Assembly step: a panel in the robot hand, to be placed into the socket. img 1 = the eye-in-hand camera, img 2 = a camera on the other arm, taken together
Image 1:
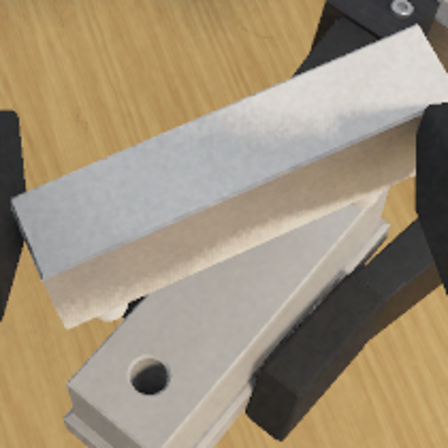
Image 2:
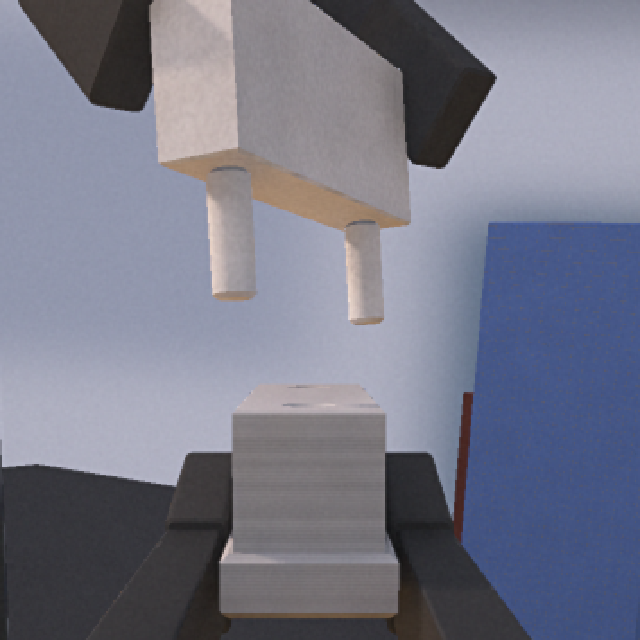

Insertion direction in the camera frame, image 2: [0.00, 0.99, 0.15]
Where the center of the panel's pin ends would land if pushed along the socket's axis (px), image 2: (308, 394)
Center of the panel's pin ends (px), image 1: (236, 247)

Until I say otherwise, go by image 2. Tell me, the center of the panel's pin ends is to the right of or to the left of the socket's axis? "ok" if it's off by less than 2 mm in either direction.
ok
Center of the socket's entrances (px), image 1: (234, 277)
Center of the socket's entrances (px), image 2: (309, 394)
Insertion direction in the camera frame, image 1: [0.02, 0.49, 0.87]
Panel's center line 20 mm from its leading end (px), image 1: (236, 201)

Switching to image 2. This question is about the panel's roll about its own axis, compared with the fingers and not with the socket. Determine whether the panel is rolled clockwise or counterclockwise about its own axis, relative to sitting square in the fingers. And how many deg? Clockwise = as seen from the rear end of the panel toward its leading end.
22.6° counterclockwise
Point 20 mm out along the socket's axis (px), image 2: (309, 248)
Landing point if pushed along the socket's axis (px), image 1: (235, 277)

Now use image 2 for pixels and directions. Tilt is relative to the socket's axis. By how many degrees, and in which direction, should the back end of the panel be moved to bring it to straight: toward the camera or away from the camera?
5.9°, toward the camera

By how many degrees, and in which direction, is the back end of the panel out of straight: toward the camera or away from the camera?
5.9°, away from the camera

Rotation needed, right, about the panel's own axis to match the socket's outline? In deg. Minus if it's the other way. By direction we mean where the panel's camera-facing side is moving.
+26.1
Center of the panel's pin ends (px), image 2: (308, 312)

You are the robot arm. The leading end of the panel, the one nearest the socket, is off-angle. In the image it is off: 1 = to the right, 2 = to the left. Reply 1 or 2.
1

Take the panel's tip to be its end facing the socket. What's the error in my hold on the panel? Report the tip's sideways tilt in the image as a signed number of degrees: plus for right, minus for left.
3.0°

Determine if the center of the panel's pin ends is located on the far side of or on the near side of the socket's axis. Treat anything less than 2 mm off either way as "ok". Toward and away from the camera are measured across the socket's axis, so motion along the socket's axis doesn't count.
ok
